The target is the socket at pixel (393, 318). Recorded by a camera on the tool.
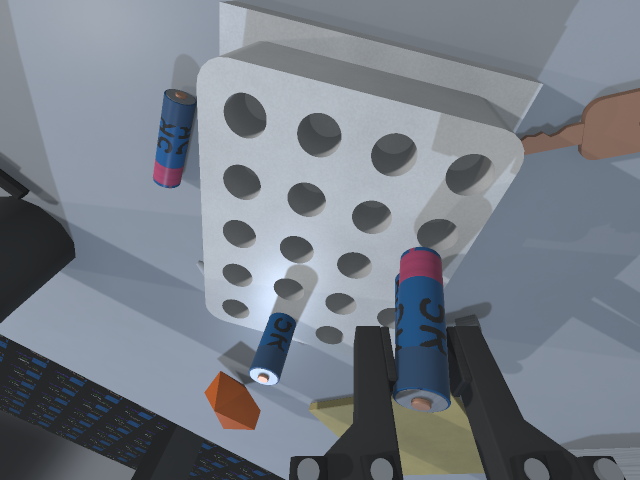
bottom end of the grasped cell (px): (420, 260)
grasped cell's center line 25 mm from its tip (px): (420, 318)
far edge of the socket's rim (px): (393, 328)
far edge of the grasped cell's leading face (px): (420, 273)
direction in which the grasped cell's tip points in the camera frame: [0.21, -0.68, 0.70]
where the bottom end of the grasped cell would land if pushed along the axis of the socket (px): (419, 245)
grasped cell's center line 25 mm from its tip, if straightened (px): (425, 313)

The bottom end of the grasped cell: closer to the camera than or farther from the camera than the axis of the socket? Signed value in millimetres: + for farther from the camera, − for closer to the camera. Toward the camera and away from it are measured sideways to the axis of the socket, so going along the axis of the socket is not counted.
-42.3

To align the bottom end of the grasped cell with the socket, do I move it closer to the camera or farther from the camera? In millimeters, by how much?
42.3 mm farther

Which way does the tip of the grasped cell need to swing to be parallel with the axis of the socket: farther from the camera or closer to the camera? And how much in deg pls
6° farther

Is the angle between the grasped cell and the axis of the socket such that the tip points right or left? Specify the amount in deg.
3° right

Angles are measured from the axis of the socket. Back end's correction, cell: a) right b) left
a
